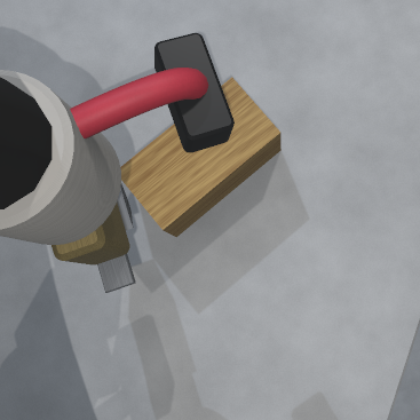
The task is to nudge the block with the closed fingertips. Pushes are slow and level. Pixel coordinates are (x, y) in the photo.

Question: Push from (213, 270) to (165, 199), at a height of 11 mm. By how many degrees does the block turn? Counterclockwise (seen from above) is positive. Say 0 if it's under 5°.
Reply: -39
